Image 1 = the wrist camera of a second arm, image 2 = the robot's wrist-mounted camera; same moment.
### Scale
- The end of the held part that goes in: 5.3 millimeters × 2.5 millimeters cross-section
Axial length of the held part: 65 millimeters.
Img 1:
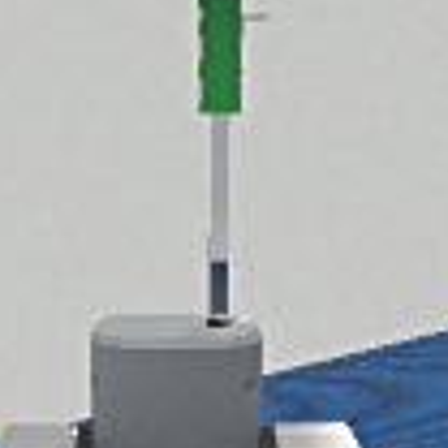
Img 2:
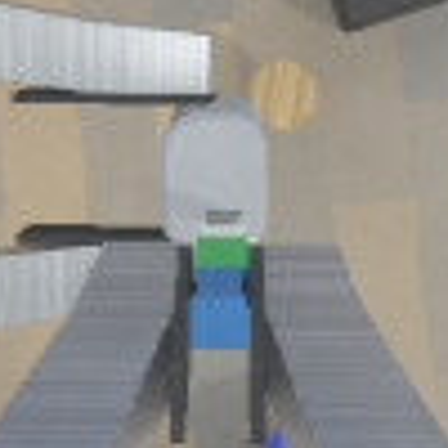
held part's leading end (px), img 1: (218, 312)
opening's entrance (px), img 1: (218, 322)
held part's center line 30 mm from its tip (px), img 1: (220, 72)
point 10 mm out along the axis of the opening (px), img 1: (218, 246)
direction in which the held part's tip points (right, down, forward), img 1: [0.00, 0.95, 0.32]
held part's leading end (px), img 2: (223, 221)
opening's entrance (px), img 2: (223, 219)
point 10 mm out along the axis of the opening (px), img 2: (222, 231)
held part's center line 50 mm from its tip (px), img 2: (220, 294)
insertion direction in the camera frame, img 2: [0.01, -0.24, 0.97]
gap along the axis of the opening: 1.4 mm
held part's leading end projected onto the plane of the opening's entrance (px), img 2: (223, 219)
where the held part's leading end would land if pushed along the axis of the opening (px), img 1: (218, 322)
